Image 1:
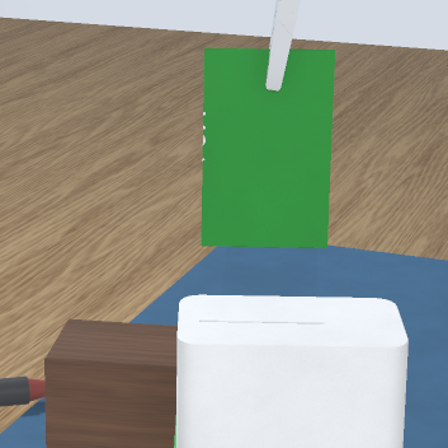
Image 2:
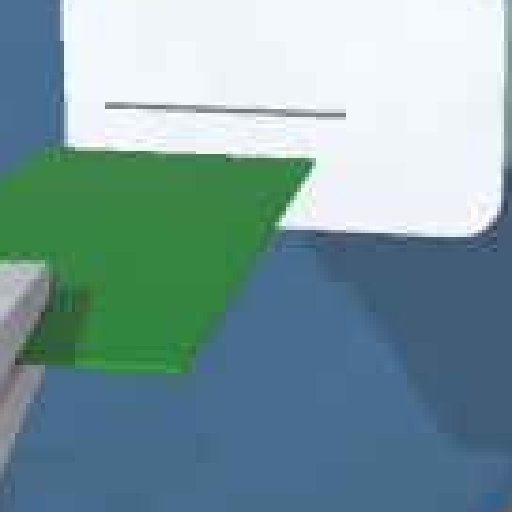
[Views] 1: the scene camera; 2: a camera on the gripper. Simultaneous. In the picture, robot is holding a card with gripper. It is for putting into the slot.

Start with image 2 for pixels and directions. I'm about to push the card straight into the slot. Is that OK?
Yes. It's lined up and straight, so guide it straight in.
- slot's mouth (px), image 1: (262, 322)
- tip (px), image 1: (264, 247)
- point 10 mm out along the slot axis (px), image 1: (262, 300)
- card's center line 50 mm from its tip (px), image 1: (267, 133)
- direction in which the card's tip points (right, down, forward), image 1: [0.00, 0.96, 0.26]
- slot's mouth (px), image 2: (223, 111)
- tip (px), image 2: (176, 154)
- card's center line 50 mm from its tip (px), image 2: (76, 248)
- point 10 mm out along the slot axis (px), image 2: (211, 122)
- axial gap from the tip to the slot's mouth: 34.3 mm
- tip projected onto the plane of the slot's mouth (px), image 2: (223, 111)
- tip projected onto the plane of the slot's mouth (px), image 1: (262, 322)
